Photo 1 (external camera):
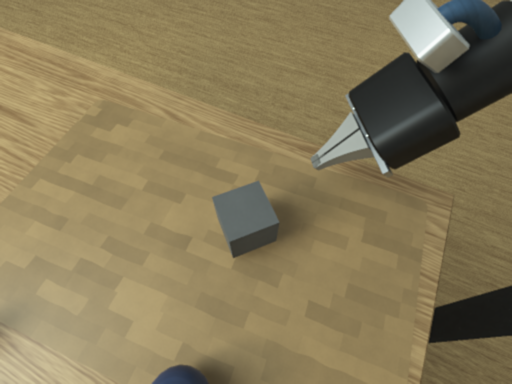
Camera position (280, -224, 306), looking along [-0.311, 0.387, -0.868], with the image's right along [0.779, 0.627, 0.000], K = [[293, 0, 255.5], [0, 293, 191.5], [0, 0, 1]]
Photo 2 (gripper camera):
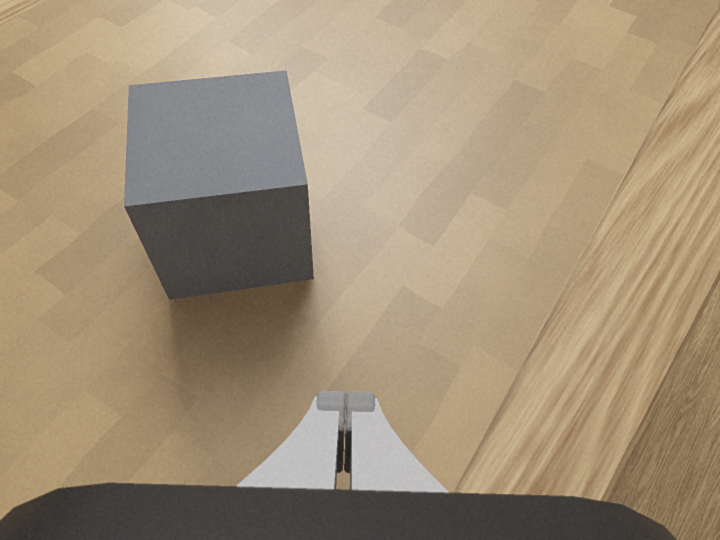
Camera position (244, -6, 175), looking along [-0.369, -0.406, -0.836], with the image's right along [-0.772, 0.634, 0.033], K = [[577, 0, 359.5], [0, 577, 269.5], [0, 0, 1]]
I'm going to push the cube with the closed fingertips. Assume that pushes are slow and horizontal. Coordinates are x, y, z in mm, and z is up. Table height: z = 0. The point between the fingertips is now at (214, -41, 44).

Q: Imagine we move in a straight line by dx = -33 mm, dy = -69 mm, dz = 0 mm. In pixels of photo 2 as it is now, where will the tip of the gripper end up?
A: (289, 171)

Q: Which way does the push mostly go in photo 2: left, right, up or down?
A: up

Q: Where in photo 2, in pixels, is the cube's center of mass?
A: (226, 187)

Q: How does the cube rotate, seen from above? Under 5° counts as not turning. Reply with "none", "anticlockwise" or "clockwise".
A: anticlockwise

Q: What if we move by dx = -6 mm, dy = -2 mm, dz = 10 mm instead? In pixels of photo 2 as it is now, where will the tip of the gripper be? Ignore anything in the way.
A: (362, 375)

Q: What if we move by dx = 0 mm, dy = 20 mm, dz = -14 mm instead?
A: (396, 494)

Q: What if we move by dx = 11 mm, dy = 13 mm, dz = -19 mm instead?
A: (342, 507)

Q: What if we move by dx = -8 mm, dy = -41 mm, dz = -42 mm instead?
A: (284, 347)

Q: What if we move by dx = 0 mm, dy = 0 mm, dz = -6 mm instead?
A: (343, 420)

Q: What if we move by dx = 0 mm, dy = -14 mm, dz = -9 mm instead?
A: (310, 381)
